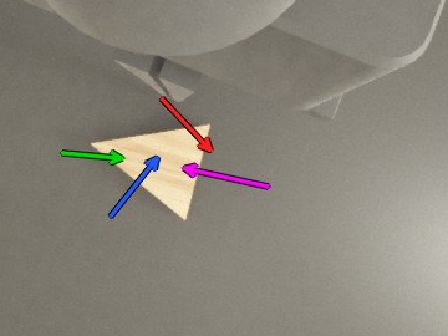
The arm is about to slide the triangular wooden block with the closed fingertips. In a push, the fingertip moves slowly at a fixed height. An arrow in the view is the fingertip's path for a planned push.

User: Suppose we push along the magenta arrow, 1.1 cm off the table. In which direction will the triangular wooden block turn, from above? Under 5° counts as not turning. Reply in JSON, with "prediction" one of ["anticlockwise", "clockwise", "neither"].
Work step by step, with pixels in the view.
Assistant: The push goes from [267, 186] to [184, 168].
In the view, it goes mostly left.
The center of mass is at [162, 162].
The push's line passes through the center of mass.
Pushing left, through the center of mass, slides it with almost no turn.
Answer: {"prediction": "neither"}
